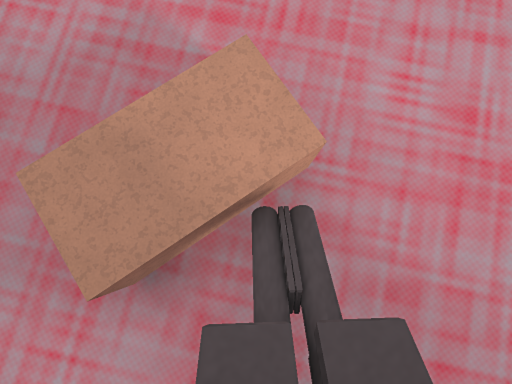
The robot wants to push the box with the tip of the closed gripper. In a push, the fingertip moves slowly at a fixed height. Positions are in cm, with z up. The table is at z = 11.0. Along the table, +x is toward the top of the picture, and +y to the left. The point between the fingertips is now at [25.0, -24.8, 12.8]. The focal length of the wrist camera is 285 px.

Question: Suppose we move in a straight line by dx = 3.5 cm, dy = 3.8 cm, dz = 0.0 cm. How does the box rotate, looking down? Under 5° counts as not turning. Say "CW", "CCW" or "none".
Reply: CCW
